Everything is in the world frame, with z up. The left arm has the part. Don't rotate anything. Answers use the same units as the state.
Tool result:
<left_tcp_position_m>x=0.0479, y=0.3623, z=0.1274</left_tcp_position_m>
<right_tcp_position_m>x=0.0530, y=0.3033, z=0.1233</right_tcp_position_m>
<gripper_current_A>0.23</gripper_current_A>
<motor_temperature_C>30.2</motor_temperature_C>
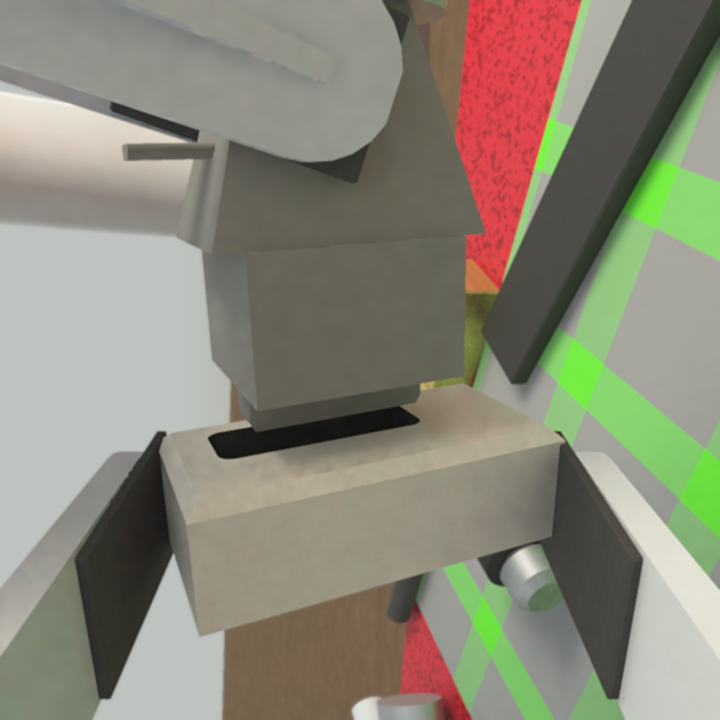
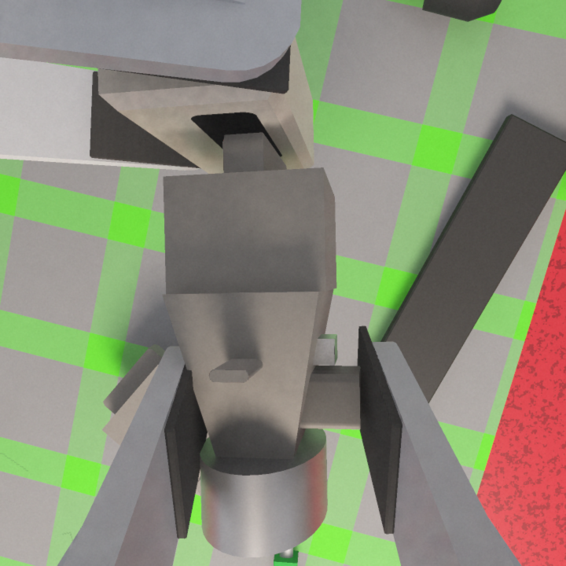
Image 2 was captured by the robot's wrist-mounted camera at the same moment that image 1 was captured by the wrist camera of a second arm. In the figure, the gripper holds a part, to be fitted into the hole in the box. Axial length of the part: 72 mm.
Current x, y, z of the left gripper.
x=0.0479, y=0.3623, z=0.1274
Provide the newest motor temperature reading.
30.2 C
